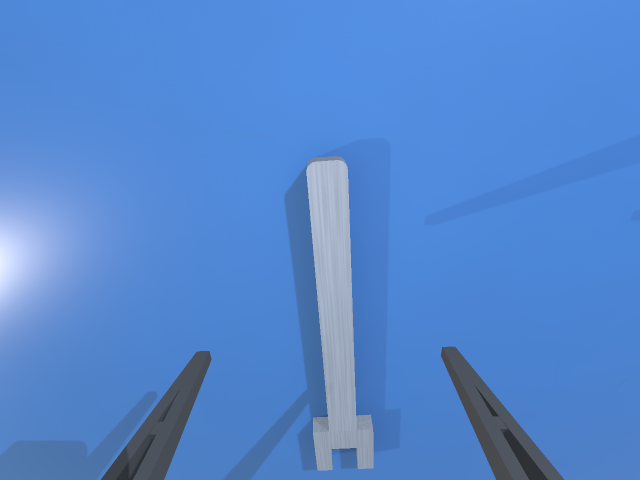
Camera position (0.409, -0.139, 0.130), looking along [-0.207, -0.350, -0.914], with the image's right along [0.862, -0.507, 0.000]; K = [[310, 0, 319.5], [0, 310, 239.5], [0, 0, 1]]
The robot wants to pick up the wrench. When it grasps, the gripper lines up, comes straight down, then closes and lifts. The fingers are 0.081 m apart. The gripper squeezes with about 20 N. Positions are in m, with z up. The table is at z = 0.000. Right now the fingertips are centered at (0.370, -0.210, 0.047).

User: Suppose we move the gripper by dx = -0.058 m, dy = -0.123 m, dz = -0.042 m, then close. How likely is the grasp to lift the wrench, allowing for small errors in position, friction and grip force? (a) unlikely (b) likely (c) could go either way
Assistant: c

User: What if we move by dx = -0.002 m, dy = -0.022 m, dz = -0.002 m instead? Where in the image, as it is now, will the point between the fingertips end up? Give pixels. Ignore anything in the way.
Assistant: (349, 389)
